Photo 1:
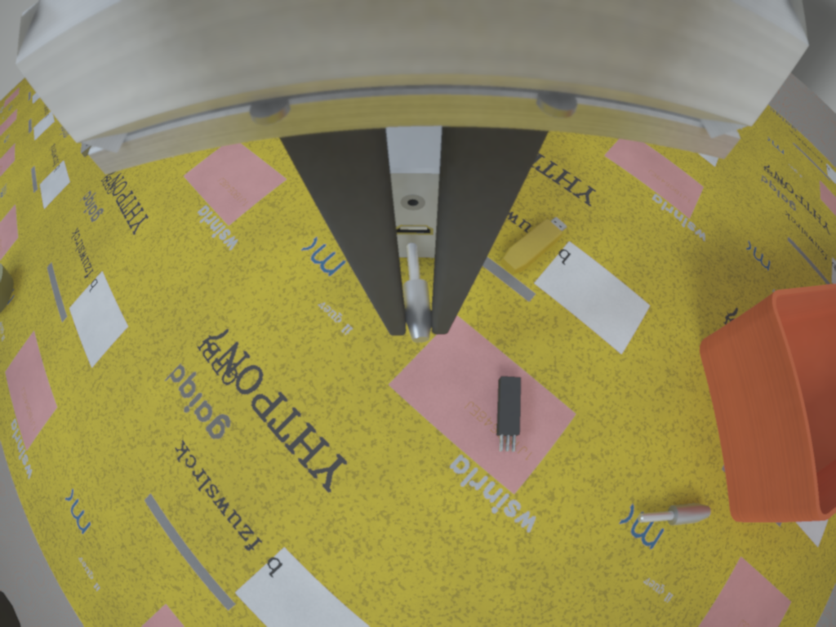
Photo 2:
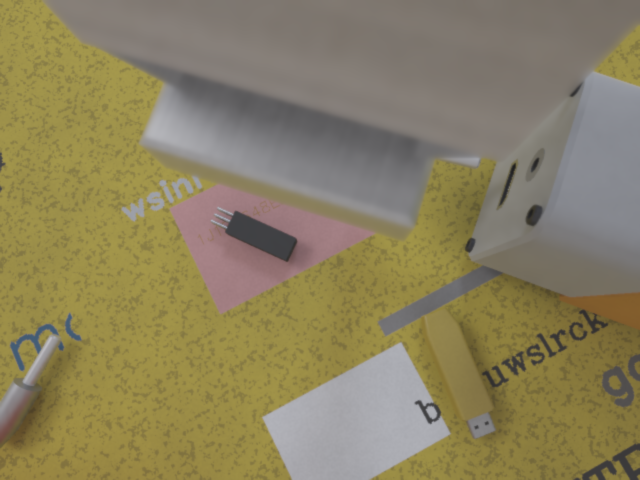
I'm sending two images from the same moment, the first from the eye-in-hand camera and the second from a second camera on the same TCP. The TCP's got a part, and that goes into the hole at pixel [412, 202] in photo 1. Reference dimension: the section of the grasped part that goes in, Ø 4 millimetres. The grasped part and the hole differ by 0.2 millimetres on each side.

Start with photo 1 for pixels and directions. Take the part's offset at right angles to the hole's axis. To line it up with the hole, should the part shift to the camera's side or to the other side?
the camera's side
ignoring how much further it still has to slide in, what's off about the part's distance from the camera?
it's too far
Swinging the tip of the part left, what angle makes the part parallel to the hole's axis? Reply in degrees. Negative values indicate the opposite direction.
-6
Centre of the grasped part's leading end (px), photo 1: x=411, y=244
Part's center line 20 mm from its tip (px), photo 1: x=416, y=290
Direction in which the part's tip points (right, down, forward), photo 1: [-0.09, -0.91, 0.40]
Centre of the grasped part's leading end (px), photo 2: x=478, y=163
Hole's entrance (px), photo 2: x=535, y=165
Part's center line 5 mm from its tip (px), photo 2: x=462, y=159
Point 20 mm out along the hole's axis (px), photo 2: x=464, y=140
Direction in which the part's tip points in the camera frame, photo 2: [0.97, 0.25, -0.05]
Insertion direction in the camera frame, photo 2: [0.93, 0.35, -0.07]
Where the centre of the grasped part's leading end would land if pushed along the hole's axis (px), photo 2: x=517, y=176
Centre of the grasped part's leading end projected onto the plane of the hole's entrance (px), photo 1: x=412, y=220
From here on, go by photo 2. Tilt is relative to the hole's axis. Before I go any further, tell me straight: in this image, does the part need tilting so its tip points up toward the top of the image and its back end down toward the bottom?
No
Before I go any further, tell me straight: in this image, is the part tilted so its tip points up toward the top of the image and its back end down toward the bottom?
Yes
